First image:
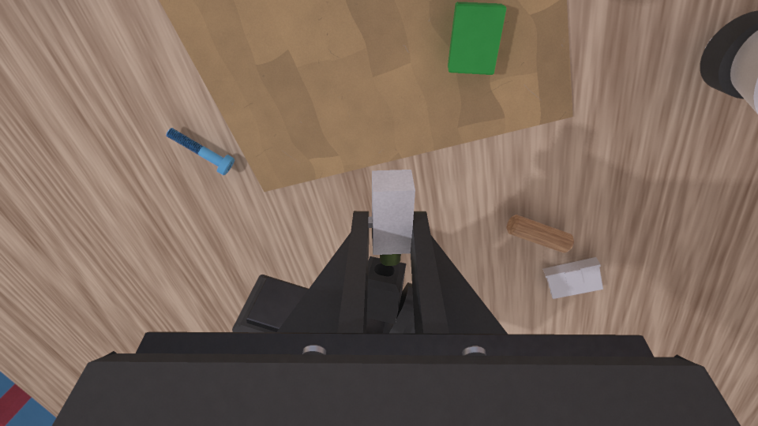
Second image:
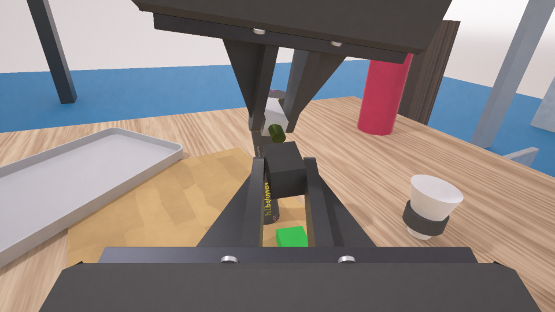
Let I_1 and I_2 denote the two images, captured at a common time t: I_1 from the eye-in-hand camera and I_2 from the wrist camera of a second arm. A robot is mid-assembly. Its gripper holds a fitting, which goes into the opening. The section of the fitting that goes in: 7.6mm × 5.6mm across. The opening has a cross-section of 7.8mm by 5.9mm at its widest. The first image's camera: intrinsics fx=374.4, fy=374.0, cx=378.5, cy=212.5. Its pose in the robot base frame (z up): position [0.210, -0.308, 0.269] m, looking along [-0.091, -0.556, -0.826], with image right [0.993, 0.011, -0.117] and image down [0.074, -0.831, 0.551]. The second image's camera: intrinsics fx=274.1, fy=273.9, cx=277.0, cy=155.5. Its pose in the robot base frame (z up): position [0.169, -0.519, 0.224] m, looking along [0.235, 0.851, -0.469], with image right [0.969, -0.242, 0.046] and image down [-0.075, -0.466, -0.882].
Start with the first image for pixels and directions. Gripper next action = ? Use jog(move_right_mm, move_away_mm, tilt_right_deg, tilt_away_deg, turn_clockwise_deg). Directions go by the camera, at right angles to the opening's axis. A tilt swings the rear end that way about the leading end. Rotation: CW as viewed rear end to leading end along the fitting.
jog(-1.7, 2.9, 2, 3, 16)
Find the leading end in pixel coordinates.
(390, 259)
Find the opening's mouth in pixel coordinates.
(384, 269)
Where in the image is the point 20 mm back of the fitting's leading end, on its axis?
(391, 220)
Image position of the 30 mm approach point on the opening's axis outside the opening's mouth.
(389, 210)
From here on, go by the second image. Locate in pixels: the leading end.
(279, 138)
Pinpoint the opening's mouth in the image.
(278, 154)
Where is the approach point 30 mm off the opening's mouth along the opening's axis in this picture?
(268, 124)
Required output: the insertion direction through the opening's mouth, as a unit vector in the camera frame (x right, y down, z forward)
[0.18, 0.58, -0.79]
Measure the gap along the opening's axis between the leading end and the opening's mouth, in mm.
9 mm
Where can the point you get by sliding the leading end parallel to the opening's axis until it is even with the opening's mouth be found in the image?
(282, 149)
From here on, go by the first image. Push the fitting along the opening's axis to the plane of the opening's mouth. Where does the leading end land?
(388, 276)
